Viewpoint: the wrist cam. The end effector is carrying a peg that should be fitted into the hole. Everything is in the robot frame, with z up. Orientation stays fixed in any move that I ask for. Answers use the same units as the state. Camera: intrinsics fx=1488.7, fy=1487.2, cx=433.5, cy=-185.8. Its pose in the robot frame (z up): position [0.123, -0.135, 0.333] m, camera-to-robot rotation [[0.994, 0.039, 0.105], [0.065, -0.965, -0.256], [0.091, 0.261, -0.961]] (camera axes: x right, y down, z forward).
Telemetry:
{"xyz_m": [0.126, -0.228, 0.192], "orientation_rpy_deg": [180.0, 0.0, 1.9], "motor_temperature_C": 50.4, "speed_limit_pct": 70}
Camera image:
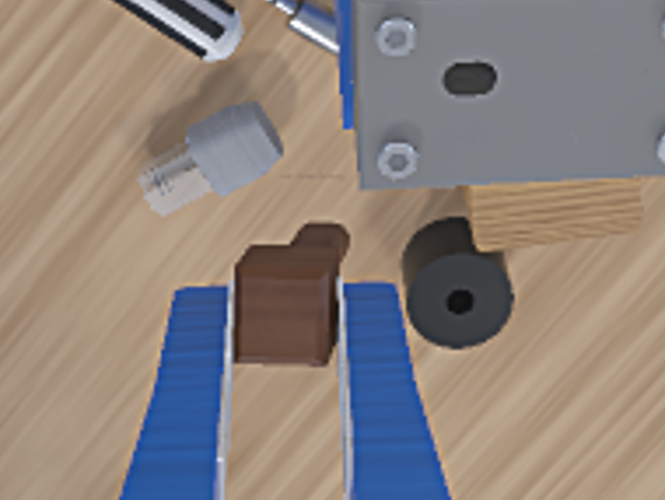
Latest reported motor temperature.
50.4 C
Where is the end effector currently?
[0.126, -0.228, 0.192]
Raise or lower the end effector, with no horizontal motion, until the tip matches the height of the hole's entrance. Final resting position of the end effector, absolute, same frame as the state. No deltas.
[0.126, -0.228, 0.168]
